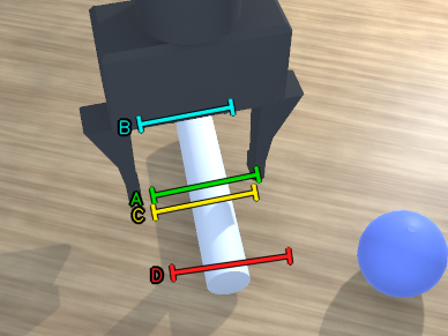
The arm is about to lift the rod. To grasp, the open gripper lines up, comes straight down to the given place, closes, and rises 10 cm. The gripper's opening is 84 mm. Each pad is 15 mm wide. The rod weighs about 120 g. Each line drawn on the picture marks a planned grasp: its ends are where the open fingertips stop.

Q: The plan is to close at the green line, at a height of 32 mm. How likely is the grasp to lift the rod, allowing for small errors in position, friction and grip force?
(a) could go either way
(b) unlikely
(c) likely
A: b
